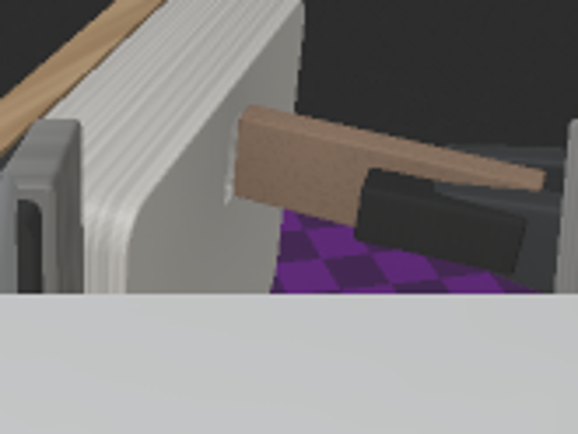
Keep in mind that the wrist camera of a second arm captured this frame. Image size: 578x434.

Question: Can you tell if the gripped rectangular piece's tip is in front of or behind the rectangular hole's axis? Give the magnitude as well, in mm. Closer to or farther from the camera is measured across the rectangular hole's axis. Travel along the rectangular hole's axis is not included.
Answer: Can't tell exactly from this view: probably between 6.0 mm in front and 6.0 mm behind. A closer look or another angle would help.
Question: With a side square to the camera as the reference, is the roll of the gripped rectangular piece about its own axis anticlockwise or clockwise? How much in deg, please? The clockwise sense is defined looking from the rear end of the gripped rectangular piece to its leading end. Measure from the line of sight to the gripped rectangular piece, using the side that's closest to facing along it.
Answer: 30° anticlockwise
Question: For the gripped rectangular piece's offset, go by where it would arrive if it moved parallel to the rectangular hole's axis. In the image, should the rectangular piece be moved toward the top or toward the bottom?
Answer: Bottom
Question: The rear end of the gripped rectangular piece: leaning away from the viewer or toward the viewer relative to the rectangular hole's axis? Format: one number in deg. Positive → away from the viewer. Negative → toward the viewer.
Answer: -2
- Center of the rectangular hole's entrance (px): [233, 158]
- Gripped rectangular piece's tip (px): [241, 150]
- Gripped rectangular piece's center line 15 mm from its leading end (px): [316, 168]
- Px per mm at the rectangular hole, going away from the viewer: 1.2
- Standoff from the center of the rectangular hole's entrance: 1.4 mm
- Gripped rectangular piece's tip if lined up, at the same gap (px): [240, 159]
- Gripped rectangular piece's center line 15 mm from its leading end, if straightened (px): [316, 167]
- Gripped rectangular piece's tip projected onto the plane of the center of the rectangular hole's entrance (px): [234, 148]
